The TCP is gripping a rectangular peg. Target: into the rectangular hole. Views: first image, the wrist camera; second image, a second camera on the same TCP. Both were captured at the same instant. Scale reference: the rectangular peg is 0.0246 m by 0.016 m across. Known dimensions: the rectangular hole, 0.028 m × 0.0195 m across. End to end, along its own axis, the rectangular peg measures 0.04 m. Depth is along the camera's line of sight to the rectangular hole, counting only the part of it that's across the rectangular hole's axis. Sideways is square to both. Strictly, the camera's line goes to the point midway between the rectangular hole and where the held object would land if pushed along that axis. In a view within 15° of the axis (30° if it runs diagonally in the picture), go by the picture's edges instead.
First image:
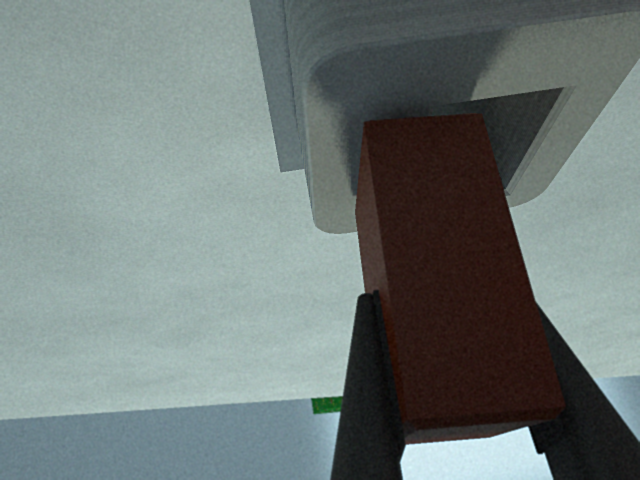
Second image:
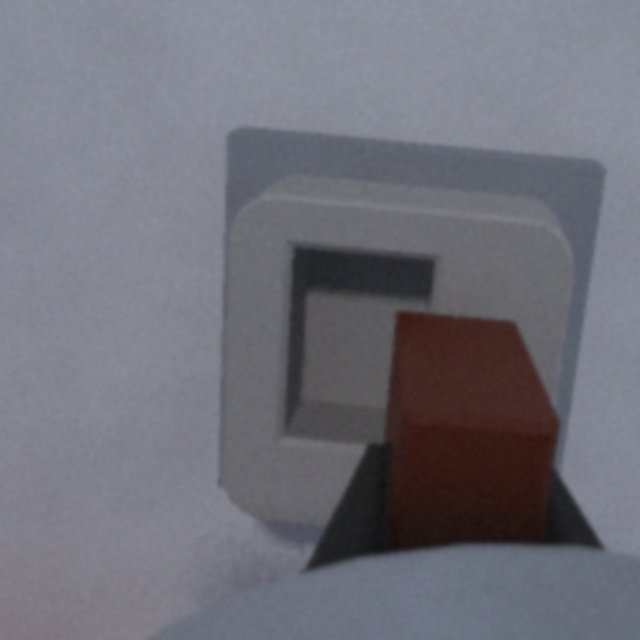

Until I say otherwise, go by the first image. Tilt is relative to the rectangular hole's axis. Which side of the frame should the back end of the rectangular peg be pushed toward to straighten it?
Right
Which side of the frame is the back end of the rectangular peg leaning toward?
Left
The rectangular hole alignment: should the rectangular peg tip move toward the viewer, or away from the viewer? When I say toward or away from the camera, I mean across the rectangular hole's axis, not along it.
away
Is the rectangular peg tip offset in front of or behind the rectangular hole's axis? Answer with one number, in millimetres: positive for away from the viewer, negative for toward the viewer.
-8.9
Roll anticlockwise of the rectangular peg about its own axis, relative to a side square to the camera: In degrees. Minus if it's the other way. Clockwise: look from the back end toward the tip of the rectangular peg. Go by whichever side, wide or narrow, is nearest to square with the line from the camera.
-14
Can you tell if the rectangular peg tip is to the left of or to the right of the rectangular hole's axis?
left
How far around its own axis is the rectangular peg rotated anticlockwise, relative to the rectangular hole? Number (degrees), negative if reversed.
-1
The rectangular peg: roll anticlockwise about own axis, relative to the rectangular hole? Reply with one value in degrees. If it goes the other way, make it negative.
-1
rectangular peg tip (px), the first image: (408,164)
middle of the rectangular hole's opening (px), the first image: (477,158)
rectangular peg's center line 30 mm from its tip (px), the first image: (444,353)
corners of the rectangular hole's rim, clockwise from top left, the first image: (435,110), (567,91), (507,193), (409,208)
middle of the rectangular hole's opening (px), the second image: (356,354)
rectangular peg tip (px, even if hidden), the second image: (445,398)
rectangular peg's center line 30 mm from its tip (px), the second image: (460,489)
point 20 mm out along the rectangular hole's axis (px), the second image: (339,401)
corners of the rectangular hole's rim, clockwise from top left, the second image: (291,248), (434,262), (416,453), (282,439)
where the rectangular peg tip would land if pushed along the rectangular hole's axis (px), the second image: (445,393)
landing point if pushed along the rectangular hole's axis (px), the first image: (405,153)
